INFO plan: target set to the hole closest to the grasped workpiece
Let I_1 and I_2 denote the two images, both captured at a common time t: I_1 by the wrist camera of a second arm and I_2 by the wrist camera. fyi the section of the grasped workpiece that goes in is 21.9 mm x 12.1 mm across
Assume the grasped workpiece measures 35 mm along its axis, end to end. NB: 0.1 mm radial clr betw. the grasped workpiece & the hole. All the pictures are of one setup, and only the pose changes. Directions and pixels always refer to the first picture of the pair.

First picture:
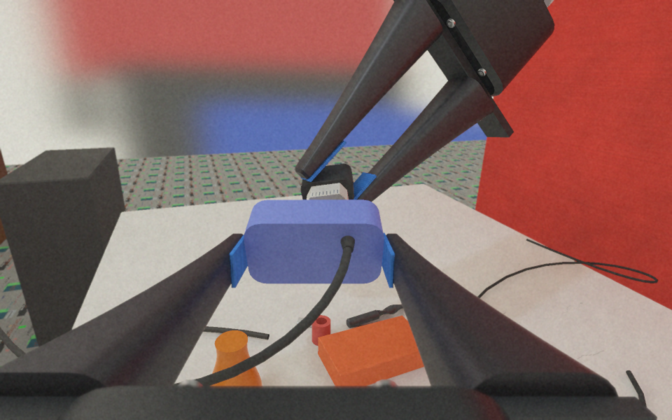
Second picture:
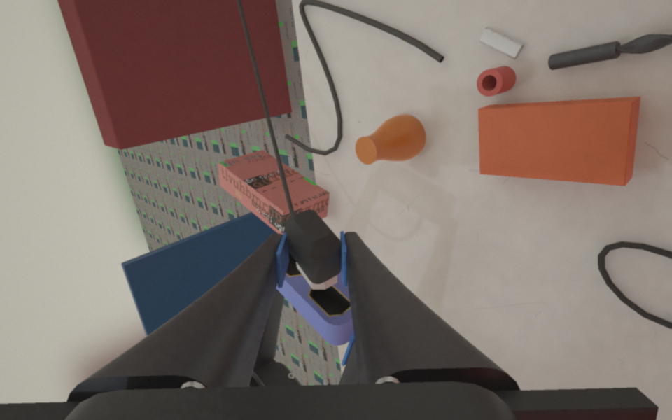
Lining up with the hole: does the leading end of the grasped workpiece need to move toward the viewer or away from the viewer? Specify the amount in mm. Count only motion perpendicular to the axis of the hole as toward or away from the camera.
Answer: 0.1 mm toward

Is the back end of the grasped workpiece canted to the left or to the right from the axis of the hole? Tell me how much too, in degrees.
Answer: 1.4 degrees right
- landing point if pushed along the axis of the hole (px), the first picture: (326, 216)

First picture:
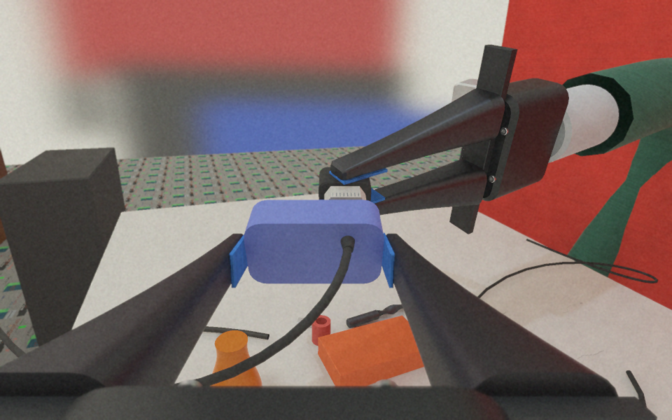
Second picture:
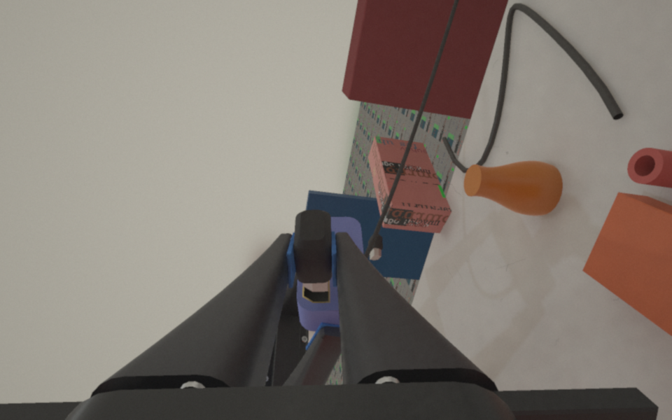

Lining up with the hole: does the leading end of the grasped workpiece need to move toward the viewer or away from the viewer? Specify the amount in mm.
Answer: 0.0 mm

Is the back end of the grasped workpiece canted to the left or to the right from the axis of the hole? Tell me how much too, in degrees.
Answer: 0.0 degrees
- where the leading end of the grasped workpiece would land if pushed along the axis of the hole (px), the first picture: (346, 216)

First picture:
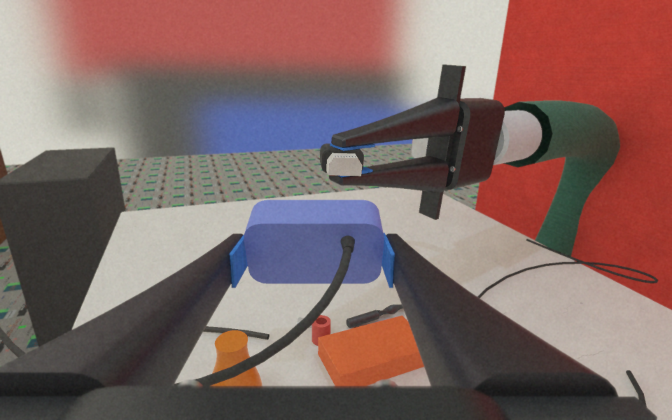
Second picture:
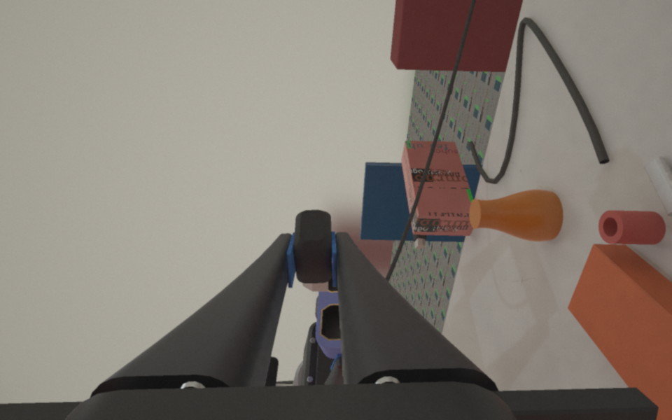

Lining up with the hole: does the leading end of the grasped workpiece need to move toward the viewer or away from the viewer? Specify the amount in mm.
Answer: 4.7 mm toward

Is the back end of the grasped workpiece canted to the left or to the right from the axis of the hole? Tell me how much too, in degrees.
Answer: 6.7 degrees left
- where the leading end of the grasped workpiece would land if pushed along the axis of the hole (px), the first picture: (349, 223)

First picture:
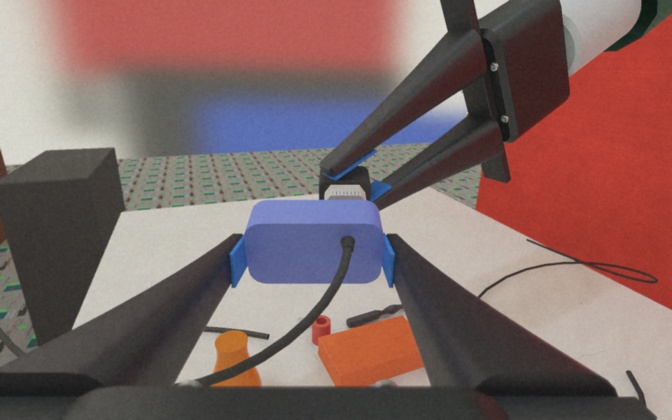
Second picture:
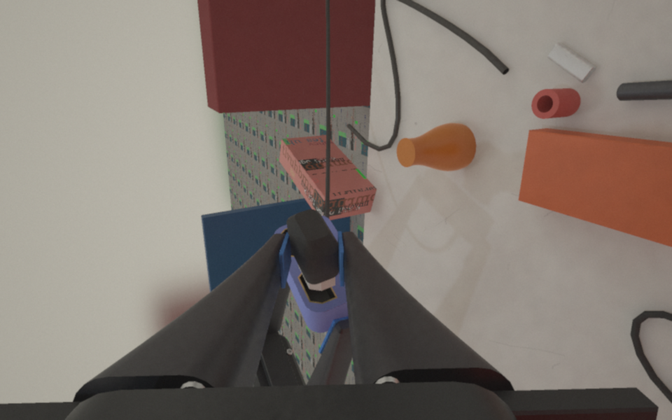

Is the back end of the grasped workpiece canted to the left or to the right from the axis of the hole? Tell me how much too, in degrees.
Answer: 0.0 degrees
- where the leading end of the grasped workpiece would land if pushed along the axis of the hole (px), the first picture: (346, 216)

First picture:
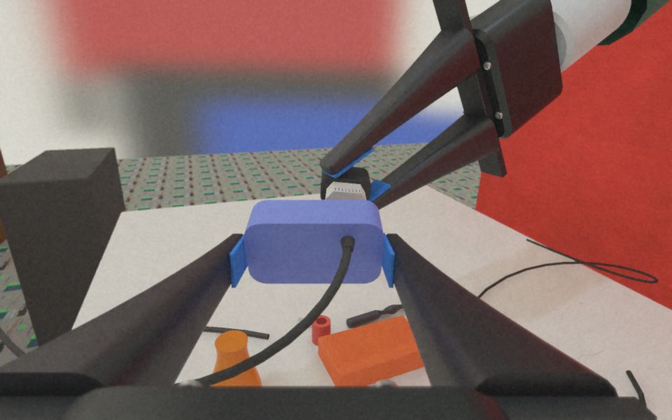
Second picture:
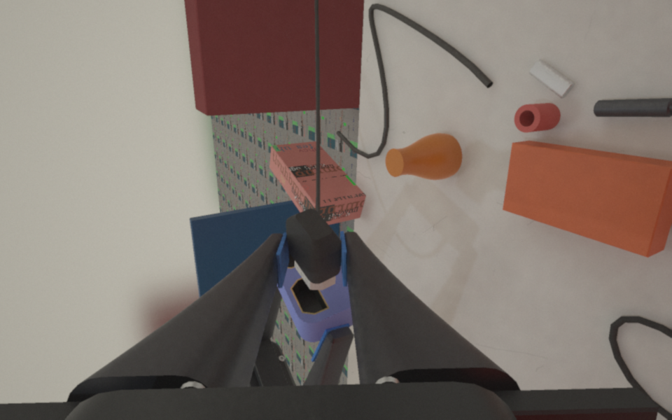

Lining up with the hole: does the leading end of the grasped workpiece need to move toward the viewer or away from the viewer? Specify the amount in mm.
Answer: 3.2 mm toward
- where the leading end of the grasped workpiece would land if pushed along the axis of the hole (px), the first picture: (347, 221)

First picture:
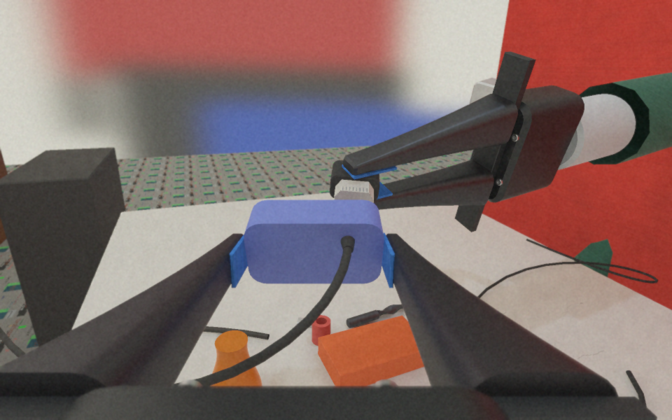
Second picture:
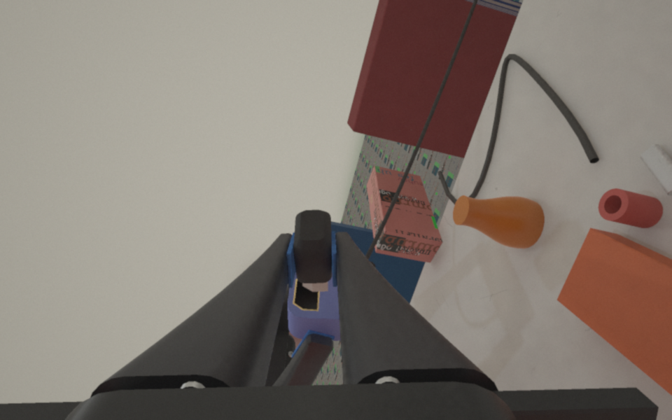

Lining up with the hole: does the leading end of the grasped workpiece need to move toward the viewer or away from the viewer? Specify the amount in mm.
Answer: 4.9 mm toward

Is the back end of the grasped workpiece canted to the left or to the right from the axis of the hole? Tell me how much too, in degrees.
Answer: 4.9 degrees right
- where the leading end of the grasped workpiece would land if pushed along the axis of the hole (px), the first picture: (356, 223)
